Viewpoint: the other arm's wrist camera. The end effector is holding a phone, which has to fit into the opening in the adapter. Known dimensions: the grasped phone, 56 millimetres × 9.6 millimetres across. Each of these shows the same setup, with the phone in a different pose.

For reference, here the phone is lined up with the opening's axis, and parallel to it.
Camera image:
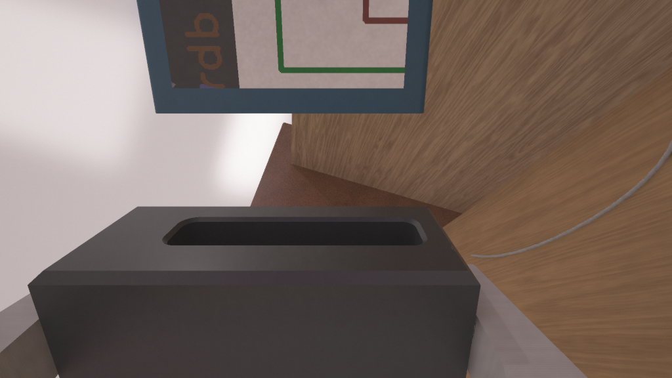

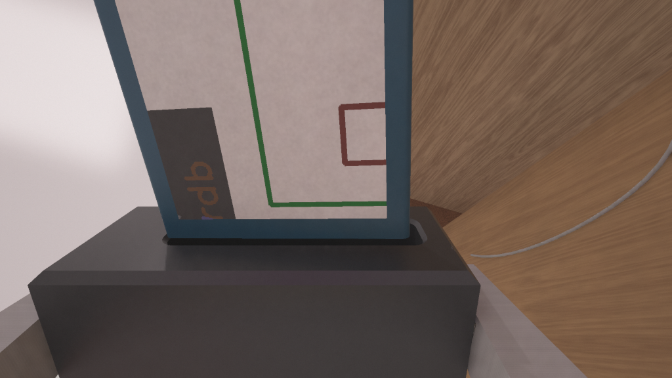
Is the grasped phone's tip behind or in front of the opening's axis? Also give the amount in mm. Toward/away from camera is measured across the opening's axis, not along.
3 mm in front
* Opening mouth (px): (297,229)
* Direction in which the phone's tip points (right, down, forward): [0.07, 0.91, 0.40]
